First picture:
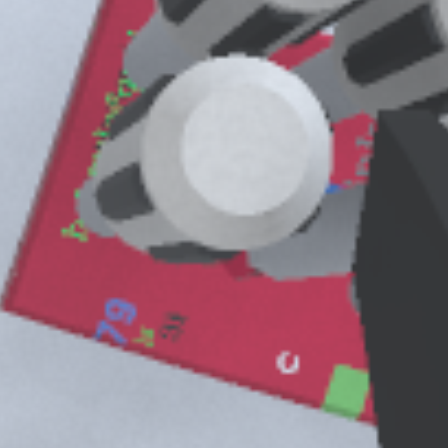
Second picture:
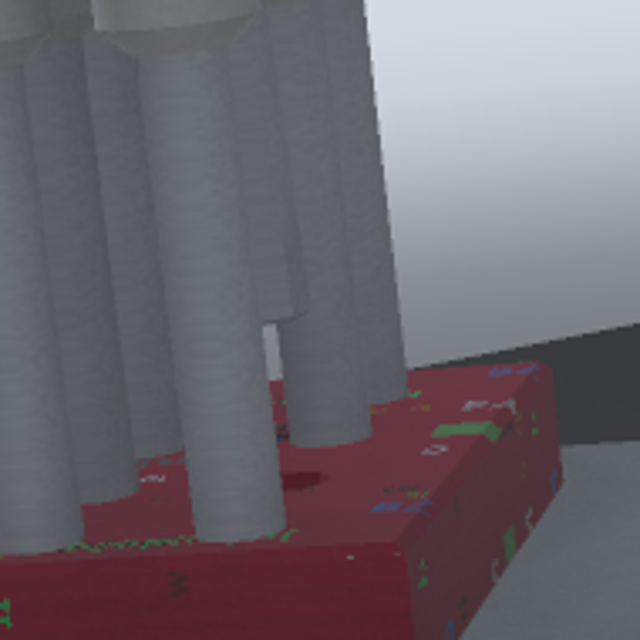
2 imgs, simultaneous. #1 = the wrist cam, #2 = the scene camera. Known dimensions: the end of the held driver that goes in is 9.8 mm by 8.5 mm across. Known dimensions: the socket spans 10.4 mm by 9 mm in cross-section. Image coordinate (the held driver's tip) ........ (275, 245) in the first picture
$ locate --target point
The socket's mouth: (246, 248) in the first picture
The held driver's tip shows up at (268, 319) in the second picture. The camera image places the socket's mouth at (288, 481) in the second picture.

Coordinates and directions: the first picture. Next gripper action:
Roll the held driver 19° clockwise, as seen from its back end. Then guide it straight in.
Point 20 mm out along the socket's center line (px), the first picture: (277, 245)
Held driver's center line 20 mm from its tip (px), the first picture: (314, 237)
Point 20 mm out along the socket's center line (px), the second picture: (267, 309)
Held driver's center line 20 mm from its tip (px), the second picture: (243, 144)
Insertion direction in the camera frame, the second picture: [0.11, 0.98, 0.18]
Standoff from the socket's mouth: 19 mm
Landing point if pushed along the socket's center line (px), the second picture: (288, 481)
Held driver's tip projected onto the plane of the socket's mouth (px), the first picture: (246, 248)
